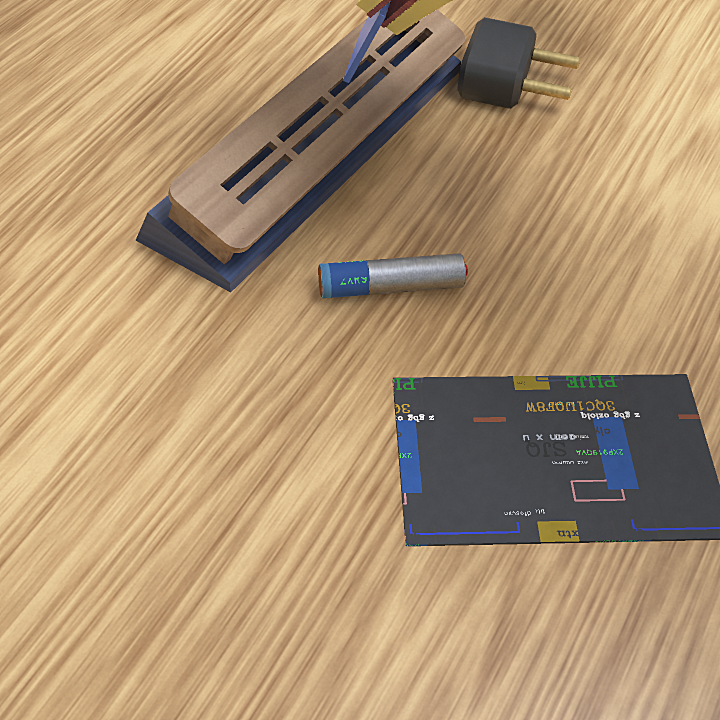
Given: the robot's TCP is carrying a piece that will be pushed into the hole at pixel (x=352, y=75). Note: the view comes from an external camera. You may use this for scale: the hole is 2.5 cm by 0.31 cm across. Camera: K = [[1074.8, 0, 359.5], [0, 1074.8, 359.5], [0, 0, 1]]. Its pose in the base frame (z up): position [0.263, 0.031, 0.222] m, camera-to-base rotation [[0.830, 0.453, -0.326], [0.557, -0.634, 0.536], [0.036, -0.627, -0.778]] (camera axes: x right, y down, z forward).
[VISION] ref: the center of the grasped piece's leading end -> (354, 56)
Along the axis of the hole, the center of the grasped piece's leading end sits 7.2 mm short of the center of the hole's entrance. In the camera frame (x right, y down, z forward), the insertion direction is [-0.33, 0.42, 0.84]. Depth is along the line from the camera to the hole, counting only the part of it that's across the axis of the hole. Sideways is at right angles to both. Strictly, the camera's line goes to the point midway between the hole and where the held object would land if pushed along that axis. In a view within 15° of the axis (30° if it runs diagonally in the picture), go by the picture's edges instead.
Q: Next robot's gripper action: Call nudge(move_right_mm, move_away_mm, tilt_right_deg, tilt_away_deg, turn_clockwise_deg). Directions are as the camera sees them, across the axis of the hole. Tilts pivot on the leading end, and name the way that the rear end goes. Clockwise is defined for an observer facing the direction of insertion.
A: nudge(2.1, -0.8, -2, 0, 21)
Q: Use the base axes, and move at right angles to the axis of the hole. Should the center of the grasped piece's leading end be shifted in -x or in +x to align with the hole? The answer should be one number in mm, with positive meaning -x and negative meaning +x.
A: -2
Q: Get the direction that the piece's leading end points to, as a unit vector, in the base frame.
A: [-0.39, 0.00, -0.92]
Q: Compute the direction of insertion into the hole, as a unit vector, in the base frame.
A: [-0.36, 0.00, -0.93]
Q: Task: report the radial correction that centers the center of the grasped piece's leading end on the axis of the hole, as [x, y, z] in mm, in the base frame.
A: [2.1, -0.2, -0.8]
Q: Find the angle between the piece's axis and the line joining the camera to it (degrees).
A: 45
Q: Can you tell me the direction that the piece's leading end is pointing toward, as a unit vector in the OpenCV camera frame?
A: [-0.35, 0.40, 0.84]
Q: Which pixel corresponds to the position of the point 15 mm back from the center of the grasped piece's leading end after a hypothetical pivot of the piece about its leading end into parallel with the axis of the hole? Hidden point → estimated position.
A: (370, 25)
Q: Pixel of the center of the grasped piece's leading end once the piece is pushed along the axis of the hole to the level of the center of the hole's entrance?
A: (347, 70)
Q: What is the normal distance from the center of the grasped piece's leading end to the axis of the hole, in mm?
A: 2
